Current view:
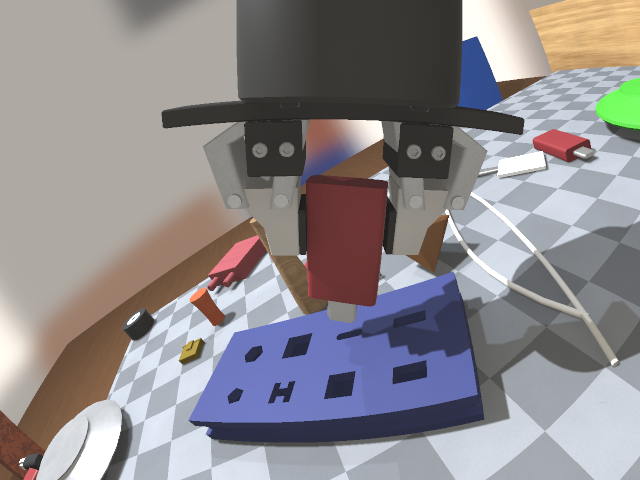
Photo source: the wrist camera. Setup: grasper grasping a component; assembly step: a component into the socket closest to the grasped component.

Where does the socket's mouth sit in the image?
(349, 334)
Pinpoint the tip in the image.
(341, 319)
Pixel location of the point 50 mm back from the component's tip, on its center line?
(346, 209)
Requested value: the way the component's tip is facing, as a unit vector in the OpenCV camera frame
[0.00, 0.89, 0.45]
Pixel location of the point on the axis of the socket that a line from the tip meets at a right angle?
(341, 322)
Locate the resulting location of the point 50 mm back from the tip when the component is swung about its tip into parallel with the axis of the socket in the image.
(280, 223)
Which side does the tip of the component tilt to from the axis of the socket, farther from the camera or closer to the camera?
Farther
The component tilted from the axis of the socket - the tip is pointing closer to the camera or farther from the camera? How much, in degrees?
Farther, 11.0°
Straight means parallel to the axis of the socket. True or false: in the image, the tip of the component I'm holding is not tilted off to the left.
False
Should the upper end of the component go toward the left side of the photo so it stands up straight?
Yes
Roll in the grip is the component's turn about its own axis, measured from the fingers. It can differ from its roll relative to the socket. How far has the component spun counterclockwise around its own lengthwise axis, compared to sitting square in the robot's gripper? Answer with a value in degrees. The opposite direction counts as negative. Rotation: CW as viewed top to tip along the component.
-14.6
